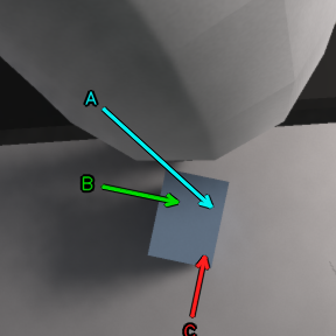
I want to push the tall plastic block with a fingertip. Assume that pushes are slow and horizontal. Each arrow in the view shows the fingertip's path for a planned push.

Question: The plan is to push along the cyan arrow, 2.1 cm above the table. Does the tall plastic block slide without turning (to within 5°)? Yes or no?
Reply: No
